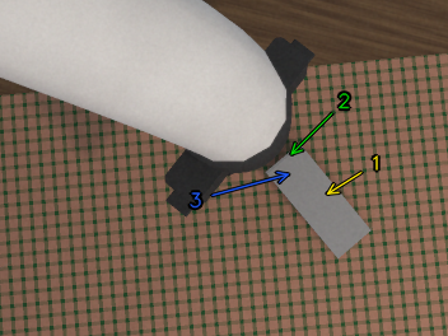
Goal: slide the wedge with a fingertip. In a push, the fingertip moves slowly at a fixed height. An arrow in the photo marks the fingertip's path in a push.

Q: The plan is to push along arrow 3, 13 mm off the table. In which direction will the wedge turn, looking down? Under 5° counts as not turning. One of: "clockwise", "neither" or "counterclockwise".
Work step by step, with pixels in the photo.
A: The push goes from [212, 195] to [287, 174].
In the photo, it goes mostly right.
The center of mass is at [309, 190].
The push's line passes above the center of mass.
Pushing right, above the center of mass, turns it clockwise.
Answer: clockwise
